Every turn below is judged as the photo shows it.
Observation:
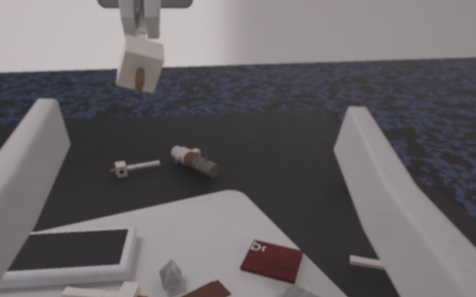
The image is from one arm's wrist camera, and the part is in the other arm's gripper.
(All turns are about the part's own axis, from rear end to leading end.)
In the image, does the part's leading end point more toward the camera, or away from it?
Toward
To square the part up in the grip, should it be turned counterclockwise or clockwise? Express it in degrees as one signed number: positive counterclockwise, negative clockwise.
19
